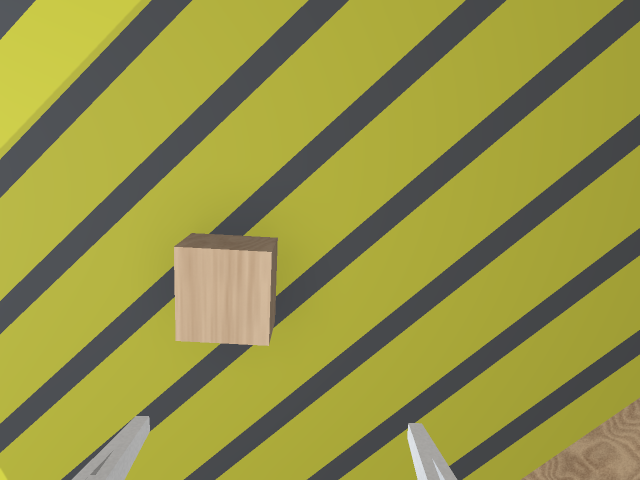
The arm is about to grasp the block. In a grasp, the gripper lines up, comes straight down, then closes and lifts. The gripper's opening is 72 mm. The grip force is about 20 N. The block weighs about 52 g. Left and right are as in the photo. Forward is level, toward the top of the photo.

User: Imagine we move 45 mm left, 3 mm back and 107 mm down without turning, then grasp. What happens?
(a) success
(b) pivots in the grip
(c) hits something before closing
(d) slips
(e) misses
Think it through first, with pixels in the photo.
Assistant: Open fingertips: [139, 297] and [281, 301]
Their height above the table: 41 mm
Way in: clear.
Between the pads: nothing. They close 8 mm short of it.
Answer: e

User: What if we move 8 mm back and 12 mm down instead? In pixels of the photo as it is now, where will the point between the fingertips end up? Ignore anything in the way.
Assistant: [282, 426]

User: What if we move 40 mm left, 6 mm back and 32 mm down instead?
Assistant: [173, 385]

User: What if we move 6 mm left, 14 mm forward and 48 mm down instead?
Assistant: [273, 312]

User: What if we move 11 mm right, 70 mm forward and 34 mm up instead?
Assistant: [318, 194]
